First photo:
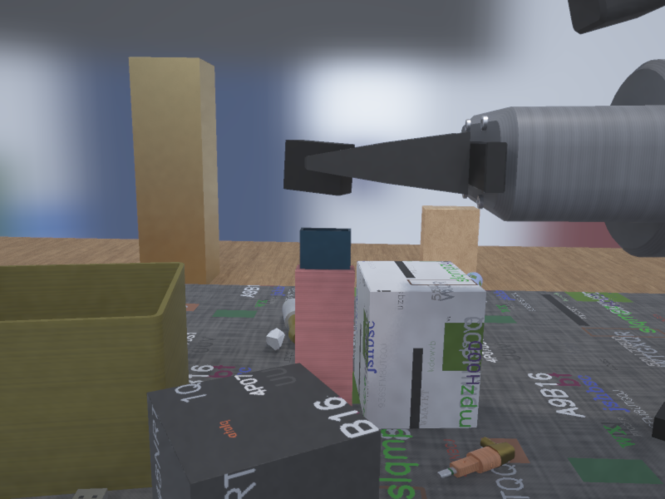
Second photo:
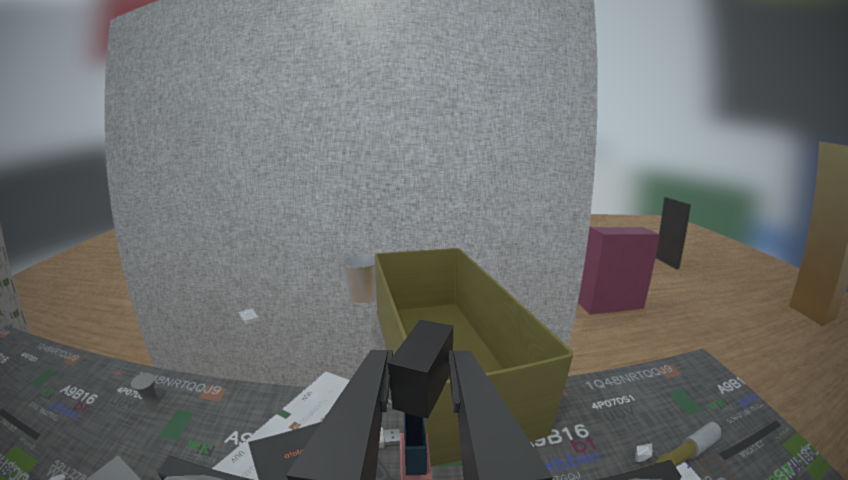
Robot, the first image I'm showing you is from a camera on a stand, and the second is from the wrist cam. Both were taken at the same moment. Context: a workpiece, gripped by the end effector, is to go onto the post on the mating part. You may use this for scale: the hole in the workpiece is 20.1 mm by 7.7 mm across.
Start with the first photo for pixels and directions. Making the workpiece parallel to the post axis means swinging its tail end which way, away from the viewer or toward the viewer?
Away

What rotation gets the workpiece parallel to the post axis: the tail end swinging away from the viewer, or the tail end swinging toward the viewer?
Away

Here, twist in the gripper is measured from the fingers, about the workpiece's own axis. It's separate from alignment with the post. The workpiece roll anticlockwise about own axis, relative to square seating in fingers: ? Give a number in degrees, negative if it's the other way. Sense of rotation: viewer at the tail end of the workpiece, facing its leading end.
-21.0

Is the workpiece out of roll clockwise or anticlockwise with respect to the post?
Clockwise

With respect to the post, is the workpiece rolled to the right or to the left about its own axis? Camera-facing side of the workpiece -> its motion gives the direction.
Left

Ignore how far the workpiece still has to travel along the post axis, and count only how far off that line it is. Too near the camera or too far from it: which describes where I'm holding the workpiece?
Too far from it.

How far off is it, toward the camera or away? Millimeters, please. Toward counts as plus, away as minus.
-3.5 mm

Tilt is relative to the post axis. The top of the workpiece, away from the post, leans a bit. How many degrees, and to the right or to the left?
2.9° to the right
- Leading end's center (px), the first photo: x=317, y=191
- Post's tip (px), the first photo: x=325, y=229
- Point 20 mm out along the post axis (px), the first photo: x=326, y=177
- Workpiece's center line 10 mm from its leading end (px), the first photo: x=318, y=165
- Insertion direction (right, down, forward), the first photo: [-0.01, 0.98, 0.20]
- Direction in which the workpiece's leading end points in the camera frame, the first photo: [-0.07, 0.97, 0.23]
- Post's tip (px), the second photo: x=414, y=427
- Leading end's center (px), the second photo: x=424, y=389
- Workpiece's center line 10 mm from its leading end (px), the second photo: x=423, y=366
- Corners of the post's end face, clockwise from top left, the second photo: x=403, y=408, x=423, y=407, x=427, y=448, x=404, y=449
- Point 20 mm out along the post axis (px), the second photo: x=414, y=383
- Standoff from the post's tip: 14.3 mm
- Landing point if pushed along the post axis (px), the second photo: x=423, y=419
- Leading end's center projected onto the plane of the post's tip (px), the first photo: x=317, y=227

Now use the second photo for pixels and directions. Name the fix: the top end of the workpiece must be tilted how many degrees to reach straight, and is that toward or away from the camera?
3.0 degrees away from the camera

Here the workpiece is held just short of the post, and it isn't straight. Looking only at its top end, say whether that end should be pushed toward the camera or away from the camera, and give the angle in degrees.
Away from the camera, 3.0°

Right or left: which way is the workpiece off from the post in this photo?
It's off to the right.

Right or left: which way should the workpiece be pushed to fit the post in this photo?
It should be pushed to the left.
